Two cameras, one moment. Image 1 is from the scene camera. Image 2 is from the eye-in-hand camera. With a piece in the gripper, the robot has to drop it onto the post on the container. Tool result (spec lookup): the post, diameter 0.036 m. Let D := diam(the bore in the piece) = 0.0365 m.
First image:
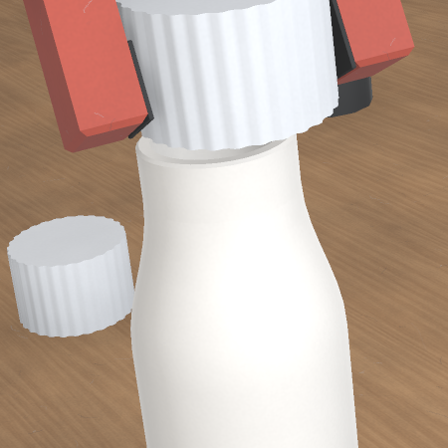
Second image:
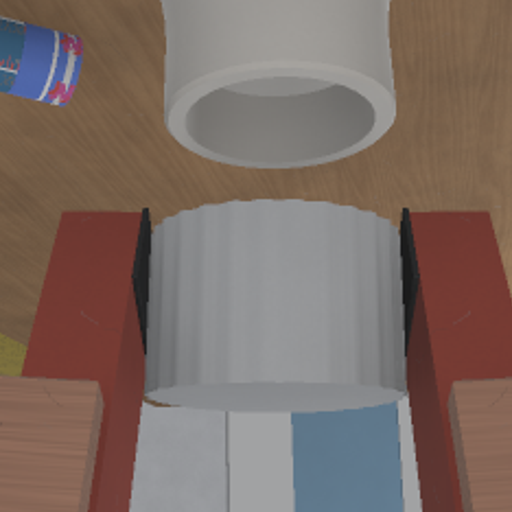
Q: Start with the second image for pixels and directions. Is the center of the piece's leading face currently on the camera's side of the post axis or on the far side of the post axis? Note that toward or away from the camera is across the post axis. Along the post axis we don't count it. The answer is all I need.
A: far side
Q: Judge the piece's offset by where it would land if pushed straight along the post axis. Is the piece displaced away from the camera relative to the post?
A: Yes
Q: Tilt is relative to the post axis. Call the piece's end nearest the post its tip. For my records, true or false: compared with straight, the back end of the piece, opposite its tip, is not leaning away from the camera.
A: False
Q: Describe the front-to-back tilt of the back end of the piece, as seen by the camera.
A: Leaning away from the camera
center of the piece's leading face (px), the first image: [236, 109]
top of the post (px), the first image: [215, 135]
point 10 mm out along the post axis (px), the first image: [210, 92]
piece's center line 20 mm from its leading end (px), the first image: [224, 16]
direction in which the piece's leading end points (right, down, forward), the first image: [0.13, 0.92, 0.37]
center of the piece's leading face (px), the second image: [275, 240]
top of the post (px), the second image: [280, 123]
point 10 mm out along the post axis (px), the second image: [282, 183]
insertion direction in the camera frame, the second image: [-0.03, -0.88, 0.47]
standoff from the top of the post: 12.1 mm
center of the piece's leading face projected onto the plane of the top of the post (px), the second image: [273, 174]
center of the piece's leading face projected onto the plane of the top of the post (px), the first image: [243, 163]
